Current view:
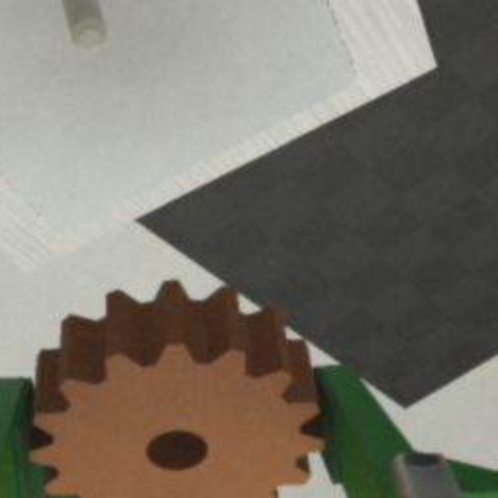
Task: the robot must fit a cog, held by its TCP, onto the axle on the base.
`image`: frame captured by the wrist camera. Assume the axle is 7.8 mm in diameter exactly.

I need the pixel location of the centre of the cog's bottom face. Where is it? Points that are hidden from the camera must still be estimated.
(173, 387)
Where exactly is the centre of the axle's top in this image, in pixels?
(90, 39)
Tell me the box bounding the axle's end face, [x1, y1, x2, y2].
[79, 29, 100, 48]
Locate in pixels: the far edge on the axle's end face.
(92, 48)
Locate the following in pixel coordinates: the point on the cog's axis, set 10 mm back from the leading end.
(176, 432)
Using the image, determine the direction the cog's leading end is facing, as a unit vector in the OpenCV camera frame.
[-0.04, -0.76, 0.65]
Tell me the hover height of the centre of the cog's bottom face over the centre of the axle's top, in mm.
91.1
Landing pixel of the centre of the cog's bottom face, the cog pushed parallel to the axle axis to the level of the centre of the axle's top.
(85, 49)
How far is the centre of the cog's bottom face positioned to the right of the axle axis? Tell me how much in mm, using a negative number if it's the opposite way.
-1.5
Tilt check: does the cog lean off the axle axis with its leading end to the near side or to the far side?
Far side
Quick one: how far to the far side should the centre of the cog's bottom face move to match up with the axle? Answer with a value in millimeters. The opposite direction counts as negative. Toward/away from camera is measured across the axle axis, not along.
-2.3
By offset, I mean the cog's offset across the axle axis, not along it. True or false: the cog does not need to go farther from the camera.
True
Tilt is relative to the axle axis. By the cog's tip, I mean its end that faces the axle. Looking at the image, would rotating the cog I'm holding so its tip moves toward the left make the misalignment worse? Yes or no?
No
